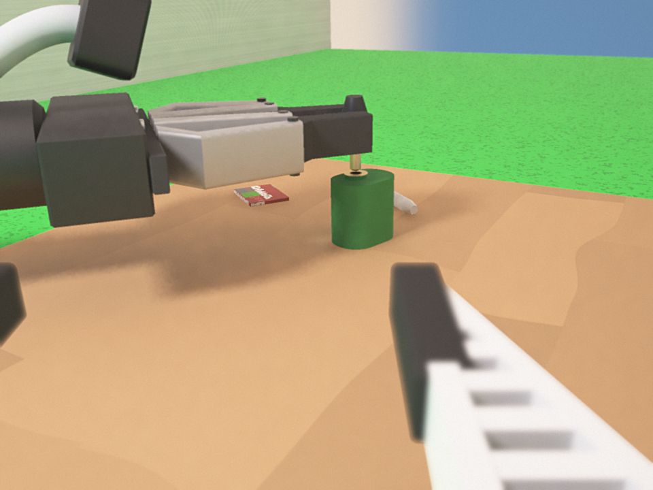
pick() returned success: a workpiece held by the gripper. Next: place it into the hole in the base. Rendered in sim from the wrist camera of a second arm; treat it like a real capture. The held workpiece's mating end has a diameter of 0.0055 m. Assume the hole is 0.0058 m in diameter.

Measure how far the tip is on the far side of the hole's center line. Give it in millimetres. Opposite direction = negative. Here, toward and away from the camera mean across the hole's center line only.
+1.2
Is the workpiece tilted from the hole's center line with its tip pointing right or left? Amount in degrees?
1° right
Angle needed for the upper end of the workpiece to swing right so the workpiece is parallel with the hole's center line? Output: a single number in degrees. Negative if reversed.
+1
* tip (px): [355, 169]
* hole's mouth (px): [355, 173]
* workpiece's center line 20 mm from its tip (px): [354, 128]
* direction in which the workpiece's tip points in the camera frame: [0.03, 0.92, 0.40]
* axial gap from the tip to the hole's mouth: 1.3 mm
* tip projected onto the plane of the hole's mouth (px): [355, 172]
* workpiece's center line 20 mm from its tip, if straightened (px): [355, 128]
